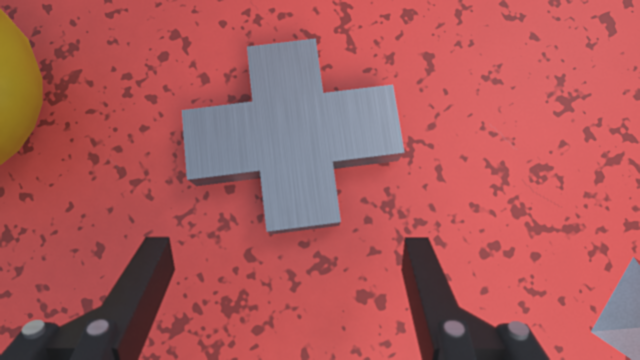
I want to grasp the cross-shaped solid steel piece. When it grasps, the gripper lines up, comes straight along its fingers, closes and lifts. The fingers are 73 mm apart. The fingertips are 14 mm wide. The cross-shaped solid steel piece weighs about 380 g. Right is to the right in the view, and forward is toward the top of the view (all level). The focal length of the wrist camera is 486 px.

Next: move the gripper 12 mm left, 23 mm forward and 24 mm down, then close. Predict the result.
It's held firmly, and lifts cleanly.

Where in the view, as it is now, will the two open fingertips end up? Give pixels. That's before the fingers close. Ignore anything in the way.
(162, 194) and (357, 195)

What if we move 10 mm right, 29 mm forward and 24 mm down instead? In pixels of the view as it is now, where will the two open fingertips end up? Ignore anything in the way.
(221, 178) and (415, 178)
